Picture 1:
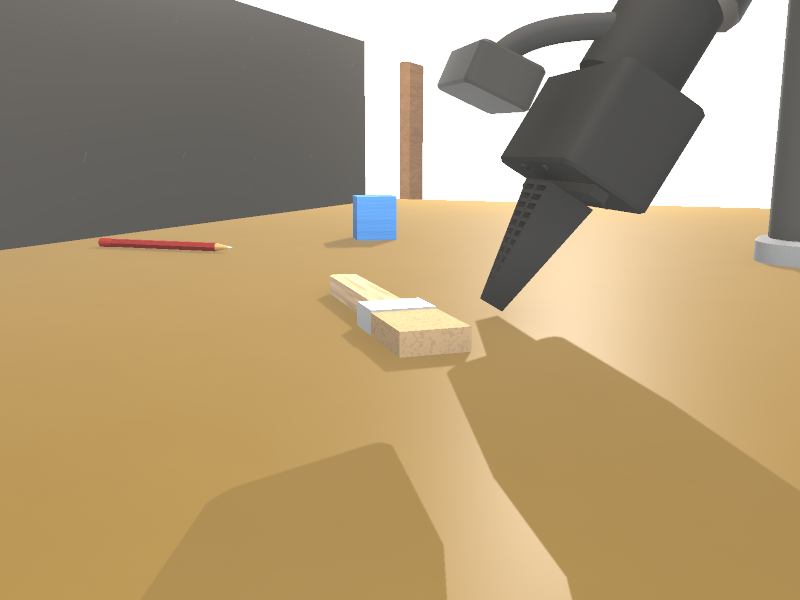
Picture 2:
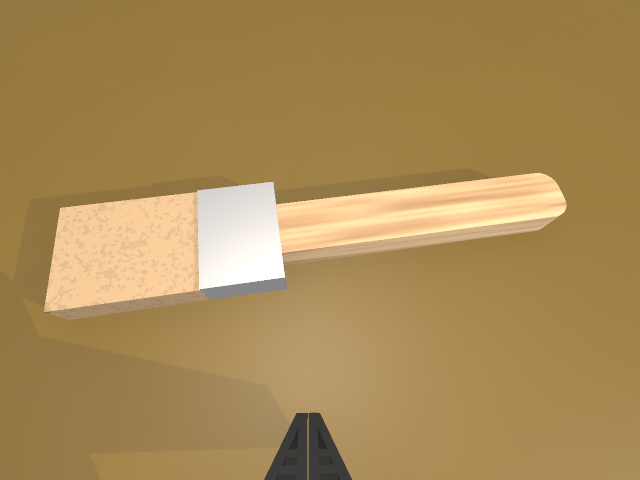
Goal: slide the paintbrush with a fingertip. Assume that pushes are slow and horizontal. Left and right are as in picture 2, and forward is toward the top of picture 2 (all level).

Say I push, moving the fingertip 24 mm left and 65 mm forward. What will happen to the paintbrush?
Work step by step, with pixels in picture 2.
The push goes from (308, 434) to (242, 224).
In picture 2, it goes mostly up.
The center of mass is at (288, 234).
The push's line passes left of the center of mass.
Pushing up, left of the center of mass, turns it clockwise.
Answer: It slides, and turns clockwise by about 15° (seen from above).
